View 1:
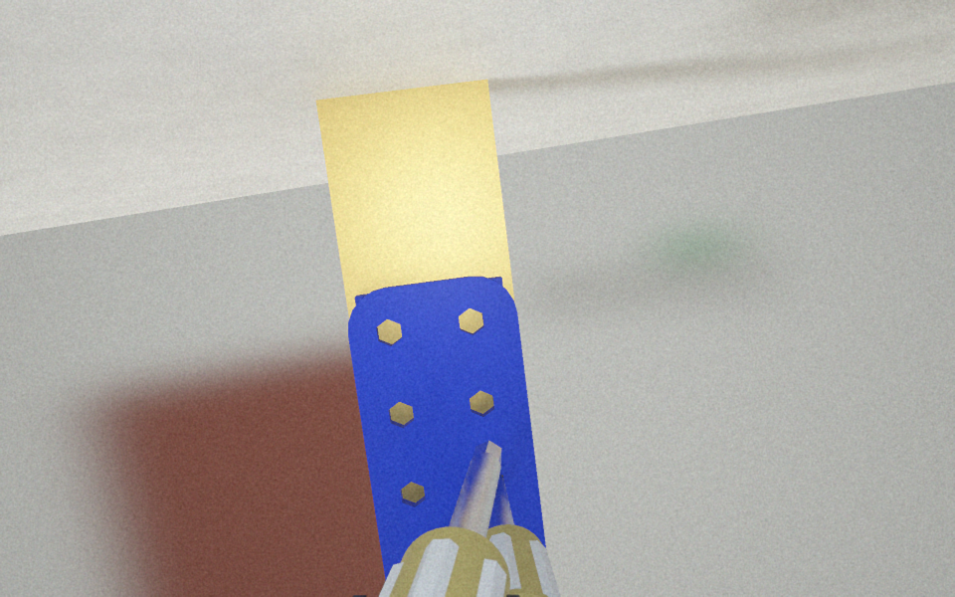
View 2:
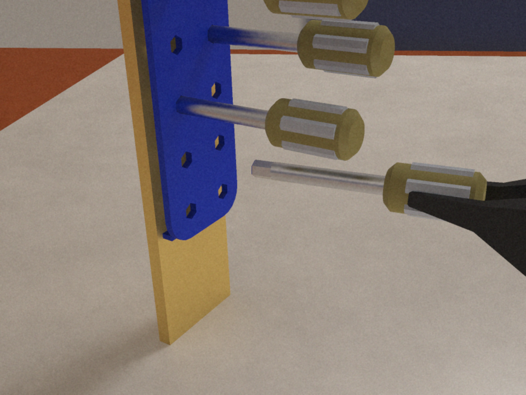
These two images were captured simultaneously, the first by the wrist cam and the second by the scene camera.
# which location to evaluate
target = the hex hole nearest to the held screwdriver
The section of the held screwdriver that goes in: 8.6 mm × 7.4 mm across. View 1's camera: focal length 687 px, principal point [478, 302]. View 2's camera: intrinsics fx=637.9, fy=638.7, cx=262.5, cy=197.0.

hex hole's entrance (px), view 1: [482, 403]
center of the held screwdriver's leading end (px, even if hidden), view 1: [488, 453]
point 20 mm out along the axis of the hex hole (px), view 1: [485, 420]
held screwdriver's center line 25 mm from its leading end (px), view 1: [478, 489]
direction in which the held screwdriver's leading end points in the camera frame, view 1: [0.11, -0.15, 0.98]
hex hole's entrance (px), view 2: [186, 160]
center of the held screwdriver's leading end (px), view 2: [254, 168]
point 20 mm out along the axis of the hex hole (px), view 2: [218, 167]
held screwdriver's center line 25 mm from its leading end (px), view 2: [303, 174]
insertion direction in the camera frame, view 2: [-0.84, -0.21, 0.50]
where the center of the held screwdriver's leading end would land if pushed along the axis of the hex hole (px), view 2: [187, 153]
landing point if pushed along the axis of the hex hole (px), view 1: [481, 414]
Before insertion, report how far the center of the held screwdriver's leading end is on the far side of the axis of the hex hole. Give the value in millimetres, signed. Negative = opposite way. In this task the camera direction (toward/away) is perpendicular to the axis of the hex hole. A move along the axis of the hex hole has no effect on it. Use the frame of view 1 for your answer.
3.5
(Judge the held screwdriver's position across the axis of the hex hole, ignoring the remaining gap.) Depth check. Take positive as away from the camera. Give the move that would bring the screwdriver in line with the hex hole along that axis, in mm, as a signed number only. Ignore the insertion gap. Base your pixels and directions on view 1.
-3.5
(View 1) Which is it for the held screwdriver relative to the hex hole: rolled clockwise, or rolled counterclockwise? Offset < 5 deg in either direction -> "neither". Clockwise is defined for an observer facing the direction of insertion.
clockwise
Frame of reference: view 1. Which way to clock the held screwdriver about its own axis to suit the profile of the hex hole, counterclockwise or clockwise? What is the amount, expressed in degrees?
9 deg counterclockwise
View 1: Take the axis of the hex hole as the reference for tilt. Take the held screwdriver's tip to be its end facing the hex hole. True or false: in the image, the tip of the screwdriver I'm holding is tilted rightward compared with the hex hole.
True
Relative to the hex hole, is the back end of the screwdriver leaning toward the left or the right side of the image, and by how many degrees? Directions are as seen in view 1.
Toward the left side, 9 degrees
